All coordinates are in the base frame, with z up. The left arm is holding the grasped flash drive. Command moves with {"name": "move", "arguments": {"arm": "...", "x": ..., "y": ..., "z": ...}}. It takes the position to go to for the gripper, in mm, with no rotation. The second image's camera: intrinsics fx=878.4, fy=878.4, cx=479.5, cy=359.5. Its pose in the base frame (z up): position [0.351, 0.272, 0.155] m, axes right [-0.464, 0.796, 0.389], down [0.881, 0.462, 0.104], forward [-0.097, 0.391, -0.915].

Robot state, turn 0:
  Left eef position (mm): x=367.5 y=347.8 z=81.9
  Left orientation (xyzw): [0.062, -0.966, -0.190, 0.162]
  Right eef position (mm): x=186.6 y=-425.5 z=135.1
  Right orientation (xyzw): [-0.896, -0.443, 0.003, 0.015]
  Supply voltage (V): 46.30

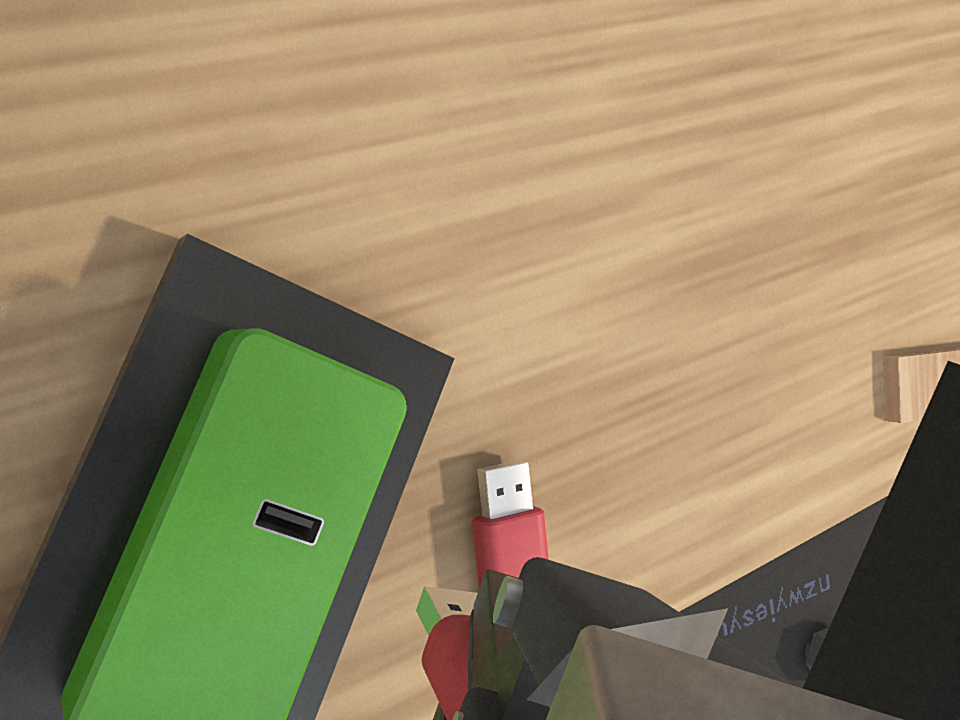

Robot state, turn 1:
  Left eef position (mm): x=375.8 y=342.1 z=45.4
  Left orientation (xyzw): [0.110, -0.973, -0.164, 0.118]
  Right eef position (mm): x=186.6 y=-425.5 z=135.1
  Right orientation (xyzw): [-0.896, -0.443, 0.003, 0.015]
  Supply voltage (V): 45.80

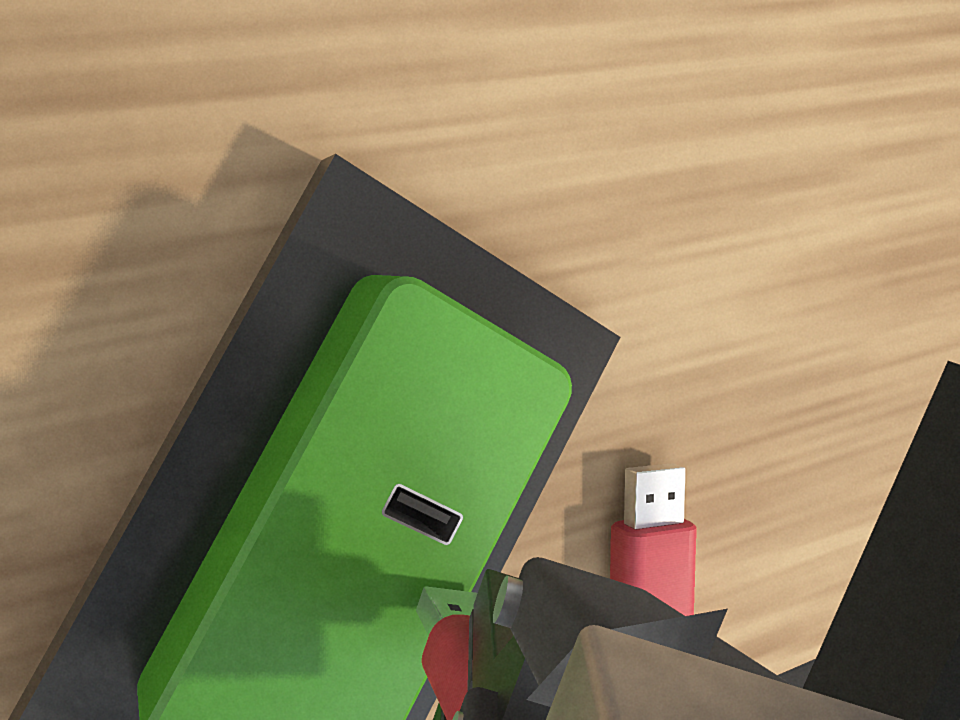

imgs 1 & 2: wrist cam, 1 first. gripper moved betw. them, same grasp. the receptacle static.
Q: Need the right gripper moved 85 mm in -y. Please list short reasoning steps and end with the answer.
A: Now at x=186.6 y=-425.5 z=135.1
Move by x=0.0 y=-85.0 z=0.0
x: 186.6 + 0.0 = 186.6
y: -425.5 - 85.0 = -510.5
z: 135.1 + 0.0 = 135.1
So: {"name": "move", "arguments": {"arm": "right", "x": 186.6, "y": -510.5, "z": 135.1}}
